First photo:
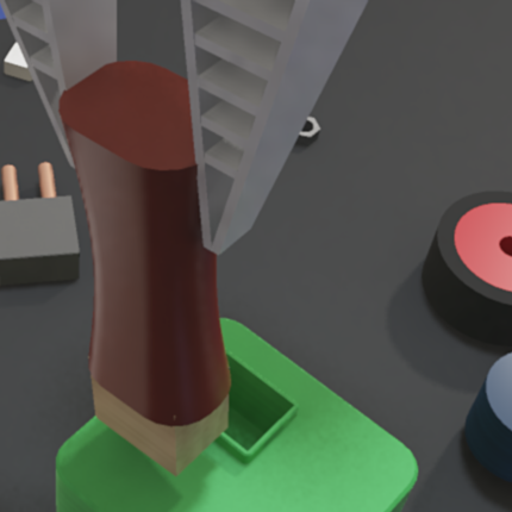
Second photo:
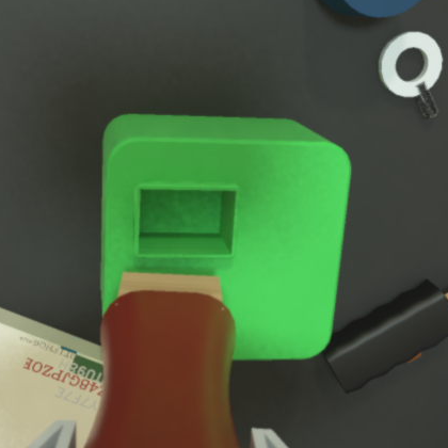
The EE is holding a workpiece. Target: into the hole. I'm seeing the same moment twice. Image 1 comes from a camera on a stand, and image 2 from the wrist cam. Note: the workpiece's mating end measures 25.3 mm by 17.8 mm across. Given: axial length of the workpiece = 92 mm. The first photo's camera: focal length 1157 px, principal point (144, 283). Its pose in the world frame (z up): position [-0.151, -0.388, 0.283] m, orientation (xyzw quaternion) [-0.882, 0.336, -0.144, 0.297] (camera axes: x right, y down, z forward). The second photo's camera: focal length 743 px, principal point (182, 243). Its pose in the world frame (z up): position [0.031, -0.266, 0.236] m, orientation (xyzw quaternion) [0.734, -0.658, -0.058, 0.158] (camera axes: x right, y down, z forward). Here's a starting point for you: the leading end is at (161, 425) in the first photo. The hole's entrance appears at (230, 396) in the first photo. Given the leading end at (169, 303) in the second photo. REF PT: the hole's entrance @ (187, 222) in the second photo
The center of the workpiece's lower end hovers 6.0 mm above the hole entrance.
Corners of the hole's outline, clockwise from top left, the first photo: (167, 387), (215, 344), (294, 405), (247, 451)
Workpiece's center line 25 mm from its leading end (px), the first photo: (158, 356)
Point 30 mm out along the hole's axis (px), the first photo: (245, 323)
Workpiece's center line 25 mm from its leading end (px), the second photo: (167, 344)
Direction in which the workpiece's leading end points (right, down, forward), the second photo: [0.00, -0.31, 0.95]
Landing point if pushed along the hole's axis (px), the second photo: (167, 295)
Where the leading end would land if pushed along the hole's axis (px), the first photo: (159, 438)
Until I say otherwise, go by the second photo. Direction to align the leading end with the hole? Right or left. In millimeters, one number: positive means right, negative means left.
11.6
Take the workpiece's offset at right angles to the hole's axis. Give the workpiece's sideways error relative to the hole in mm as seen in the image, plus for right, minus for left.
-11.6 mm
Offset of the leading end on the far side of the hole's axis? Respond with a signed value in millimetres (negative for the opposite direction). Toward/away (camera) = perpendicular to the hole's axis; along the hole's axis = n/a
18.0
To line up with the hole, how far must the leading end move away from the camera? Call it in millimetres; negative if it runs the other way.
-18.0
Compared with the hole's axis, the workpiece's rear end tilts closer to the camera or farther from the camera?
Closer
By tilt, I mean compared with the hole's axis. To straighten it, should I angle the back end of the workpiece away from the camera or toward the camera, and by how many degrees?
Away from the camera, 3 degrees
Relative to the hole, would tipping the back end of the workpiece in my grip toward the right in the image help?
Yes
